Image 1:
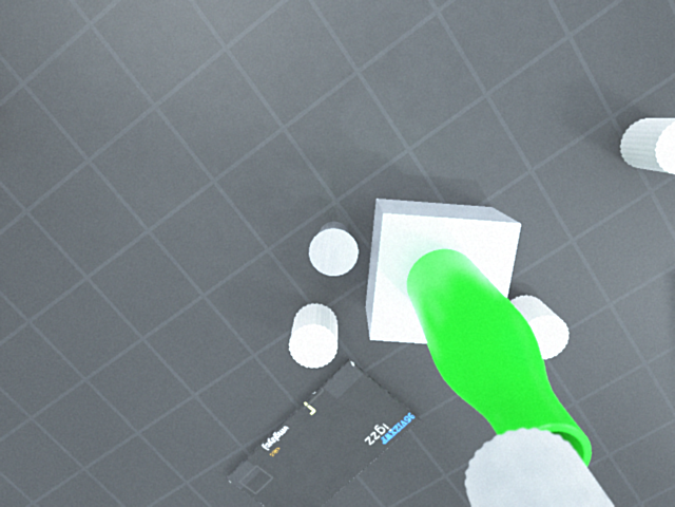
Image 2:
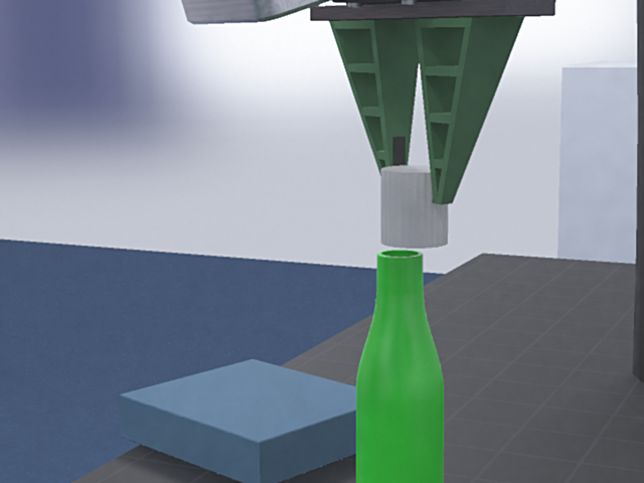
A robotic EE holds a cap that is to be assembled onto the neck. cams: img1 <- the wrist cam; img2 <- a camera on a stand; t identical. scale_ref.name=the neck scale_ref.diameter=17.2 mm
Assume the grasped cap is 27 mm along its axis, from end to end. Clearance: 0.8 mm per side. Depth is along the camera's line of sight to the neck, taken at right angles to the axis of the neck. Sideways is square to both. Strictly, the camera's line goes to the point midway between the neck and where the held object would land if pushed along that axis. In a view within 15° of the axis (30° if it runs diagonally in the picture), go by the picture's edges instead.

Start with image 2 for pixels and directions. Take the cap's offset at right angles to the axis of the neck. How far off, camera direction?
6.9 mm too close to the camera.

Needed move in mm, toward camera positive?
-6.9 mm

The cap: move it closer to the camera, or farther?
Farther

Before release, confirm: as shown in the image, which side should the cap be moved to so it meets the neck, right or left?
Left

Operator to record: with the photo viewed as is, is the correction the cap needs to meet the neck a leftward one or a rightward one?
Leftward
